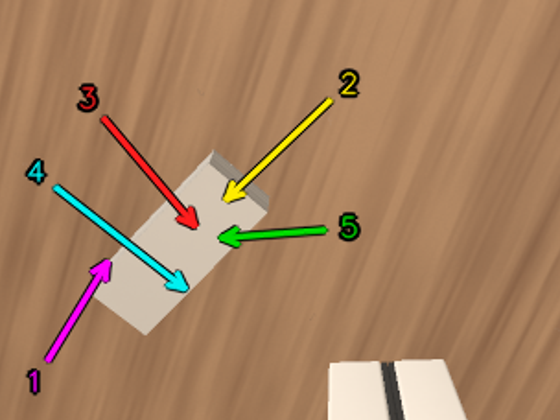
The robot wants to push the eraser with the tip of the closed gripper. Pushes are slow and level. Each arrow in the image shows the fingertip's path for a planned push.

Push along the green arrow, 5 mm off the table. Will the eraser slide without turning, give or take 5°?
No.
